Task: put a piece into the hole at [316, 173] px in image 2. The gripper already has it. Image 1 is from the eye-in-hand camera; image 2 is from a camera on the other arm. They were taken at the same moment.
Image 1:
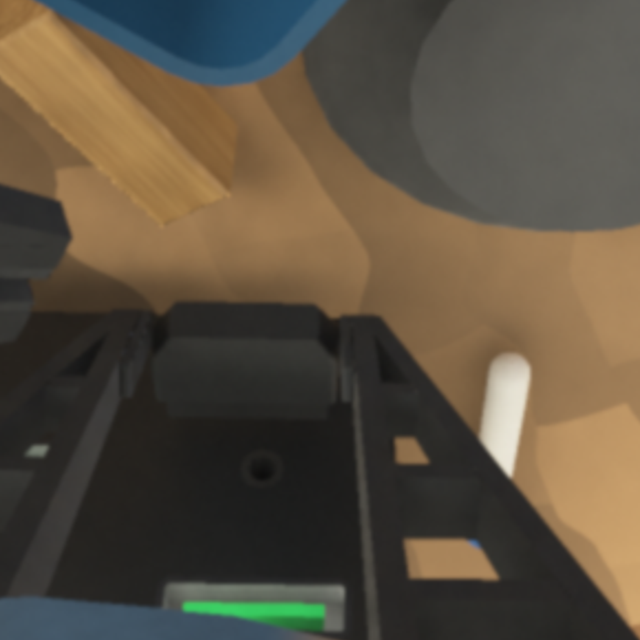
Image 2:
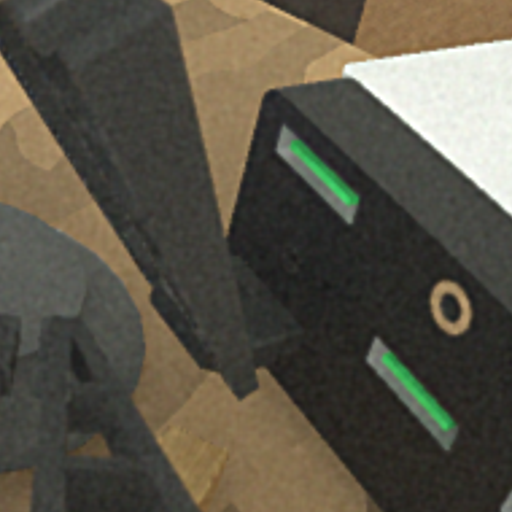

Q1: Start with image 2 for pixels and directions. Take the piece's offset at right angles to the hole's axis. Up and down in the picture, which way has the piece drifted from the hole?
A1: Down
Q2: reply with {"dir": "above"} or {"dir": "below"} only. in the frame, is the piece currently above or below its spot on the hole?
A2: {"dir": "below"}
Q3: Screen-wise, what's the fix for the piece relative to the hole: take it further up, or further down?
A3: Take it further up on the screen.
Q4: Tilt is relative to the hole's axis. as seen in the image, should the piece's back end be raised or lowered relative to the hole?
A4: it should be lowered.
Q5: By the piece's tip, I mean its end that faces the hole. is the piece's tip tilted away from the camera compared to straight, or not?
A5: yes
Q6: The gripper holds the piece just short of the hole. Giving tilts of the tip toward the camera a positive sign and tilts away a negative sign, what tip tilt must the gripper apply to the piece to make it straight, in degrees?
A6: +3°
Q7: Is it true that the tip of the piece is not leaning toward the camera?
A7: Yes
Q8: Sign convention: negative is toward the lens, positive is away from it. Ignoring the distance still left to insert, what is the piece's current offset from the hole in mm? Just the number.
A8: 22
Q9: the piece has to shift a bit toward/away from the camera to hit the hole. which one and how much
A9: toward, 22 mm
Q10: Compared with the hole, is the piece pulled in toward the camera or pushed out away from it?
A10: Pushed out
